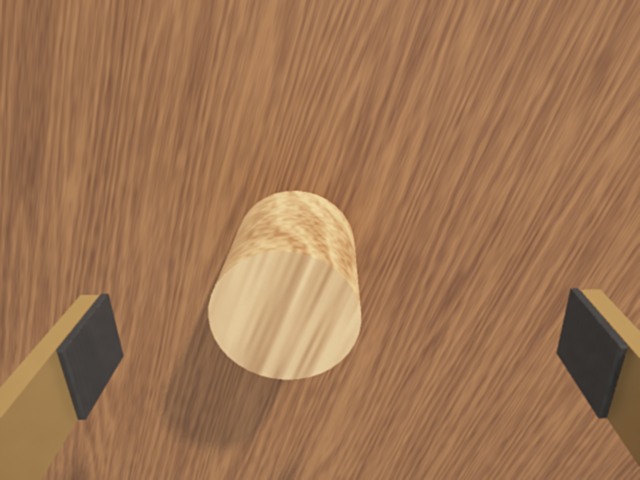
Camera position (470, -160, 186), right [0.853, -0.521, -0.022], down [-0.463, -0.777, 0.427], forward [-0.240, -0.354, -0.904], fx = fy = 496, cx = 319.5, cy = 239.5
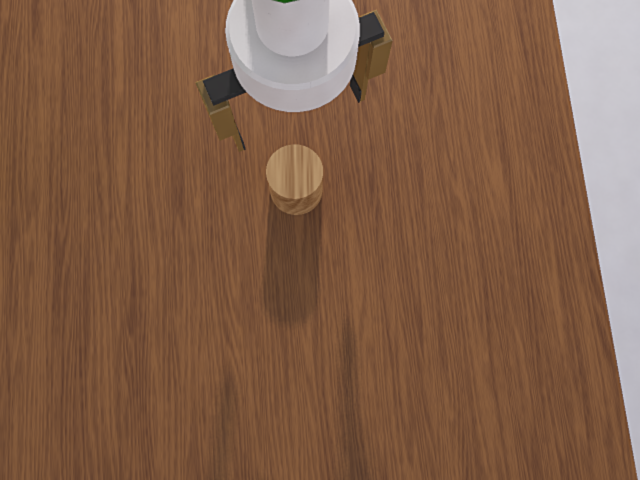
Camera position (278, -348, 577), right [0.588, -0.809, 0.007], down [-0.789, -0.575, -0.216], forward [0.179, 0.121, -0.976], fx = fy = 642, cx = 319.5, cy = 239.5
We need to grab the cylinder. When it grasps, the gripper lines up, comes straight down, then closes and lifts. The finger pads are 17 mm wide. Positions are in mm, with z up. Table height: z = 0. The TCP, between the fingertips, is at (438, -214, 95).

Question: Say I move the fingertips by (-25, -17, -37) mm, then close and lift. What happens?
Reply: The fingers miss it, and close on air.
